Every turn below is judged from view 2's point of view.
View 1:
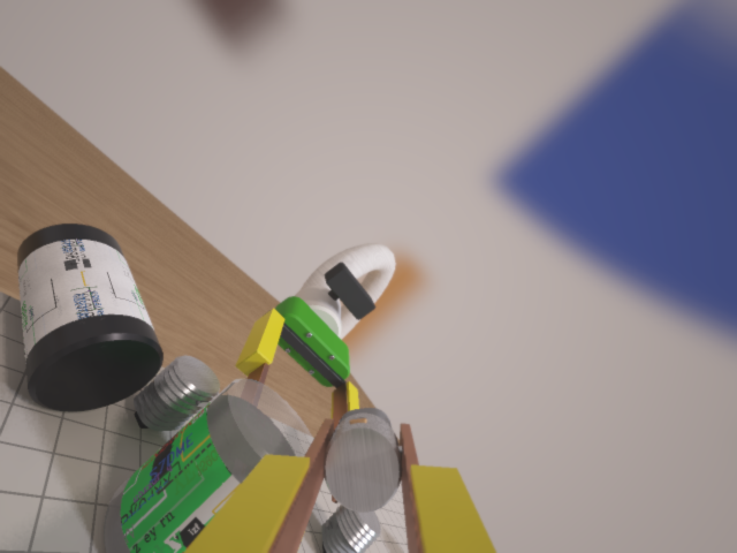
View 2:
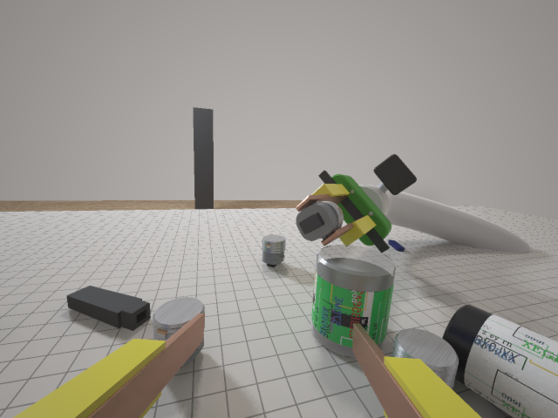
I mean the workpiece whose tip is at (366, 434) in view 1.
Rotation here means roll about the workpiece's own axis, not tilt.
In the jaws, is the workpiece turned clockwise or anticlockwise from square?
Clockwise

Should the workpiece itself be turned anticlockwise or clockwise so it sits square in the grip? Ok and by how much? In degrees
Anticlockwise, 10 degrees
